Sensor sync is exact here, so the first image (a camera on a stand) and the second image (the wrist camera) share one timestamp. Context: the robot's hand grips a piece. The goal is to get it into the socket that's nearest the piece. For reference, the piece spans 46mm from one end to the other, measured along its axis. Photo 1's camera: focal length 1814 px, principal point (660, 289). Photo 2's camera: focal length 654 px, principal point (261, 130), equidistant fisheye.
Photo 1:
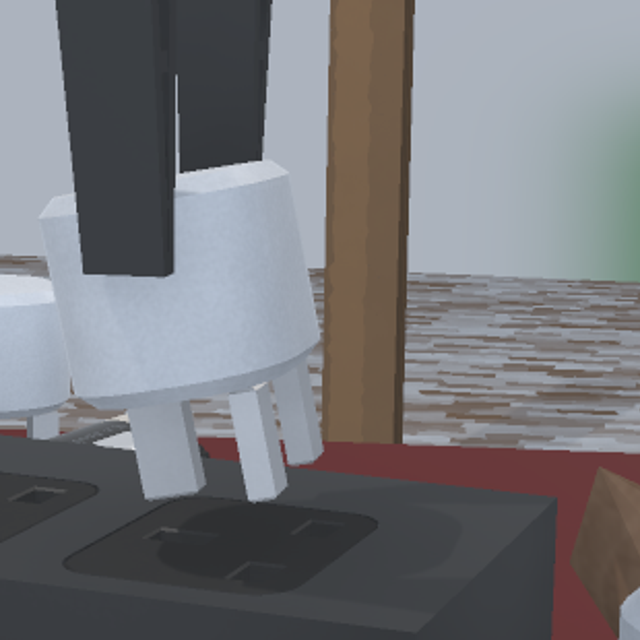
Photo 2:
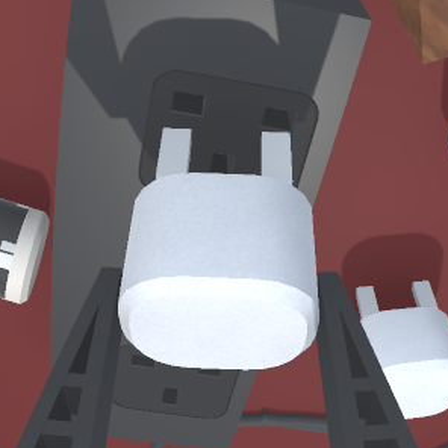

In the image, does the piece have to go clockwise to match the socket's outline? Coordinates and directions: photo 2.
Yes.
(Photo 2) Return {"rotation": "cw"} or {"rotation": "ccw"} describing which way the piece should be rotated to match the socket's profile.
{"rotation": "cw"}
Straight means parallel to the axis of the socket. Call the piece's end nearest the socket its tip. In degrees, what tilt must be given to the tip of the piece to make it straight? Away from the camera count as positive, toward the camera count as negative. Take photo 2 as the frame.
+12°
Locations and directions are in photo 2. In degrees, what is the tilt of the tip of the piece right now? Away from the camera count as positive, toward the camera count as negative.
-12°
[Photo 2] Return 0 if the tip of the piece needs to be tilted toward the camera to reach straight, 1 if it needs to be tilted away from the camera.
1
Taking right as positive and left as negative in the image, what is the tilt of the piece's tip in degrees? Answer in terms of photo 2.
2°
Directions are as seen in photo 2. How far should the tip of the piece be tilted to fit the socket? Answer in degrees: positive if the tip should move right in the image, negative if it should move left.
-2°
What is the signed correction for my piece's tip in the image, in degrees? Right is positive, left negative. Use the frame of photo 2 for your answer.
-2°
